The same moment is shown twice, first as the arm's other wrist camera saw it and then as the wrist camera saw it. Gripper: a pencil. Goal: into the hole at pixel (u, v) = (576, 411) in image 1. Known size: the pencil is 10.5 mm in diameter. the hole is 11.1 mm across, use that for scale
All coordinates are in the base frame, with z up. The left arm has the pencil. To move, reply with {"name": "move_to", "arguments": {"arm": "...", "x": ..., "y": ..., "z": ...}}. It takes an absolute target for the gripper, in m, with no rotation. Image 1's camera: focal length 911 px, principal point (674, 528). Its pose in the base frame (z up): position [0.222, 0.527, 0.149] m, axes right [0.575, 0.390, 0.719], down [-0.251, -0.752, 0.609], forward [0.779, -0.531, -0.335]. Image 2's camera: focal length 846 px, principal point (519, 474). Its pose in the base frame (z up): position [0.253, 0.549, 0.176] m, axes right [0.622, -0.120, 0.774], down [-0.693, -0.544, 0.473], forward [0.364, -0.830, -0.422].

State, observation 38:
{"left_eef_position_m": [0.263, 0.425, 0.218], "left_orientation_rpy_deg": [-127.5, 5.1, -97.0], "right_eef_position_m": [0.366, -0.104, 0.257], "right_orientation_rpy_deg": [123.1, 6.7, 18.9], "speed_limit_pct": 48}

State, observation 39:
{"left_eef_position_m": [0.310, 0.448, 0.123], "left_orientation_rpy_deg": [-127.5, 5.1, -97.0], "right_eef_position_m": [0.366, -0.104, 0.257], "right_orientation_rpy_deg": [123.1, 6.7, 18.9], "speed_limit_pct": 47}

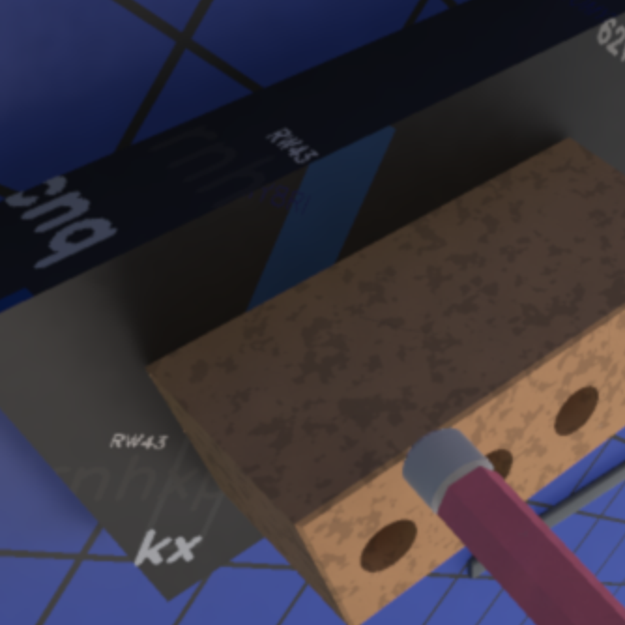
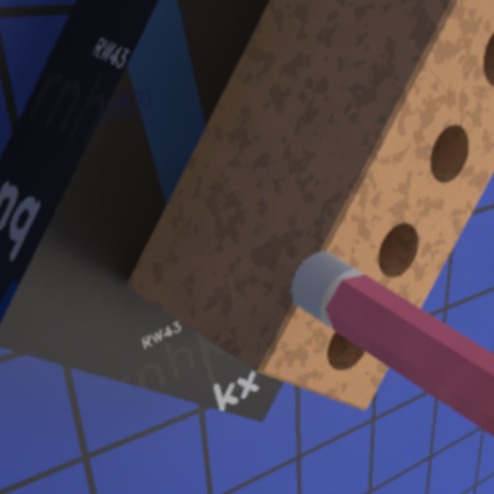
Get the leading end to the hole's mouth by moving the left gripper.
{"name": "move_to", "arguments": {"arm": "left", "x": 0.352, "y": 0.443, "z": 0.116}}
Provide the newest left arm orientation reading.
[-127.5, 5.1, -97.0]
